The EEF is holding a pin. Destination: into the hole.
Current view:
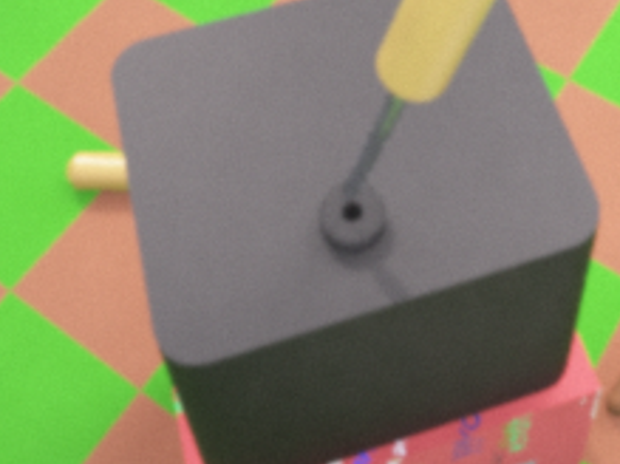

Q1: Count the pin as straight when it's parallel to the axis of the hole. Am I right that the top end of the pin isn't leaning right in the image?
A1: No

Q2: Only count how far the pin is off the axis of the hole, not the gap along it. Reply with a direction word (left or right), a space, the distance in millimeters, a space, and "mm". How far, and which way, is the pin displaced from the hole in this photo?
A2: left 1 mm

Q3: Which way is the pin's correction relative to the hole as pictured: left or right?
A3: Right

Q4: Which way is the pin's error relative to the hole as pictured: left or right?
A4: Left
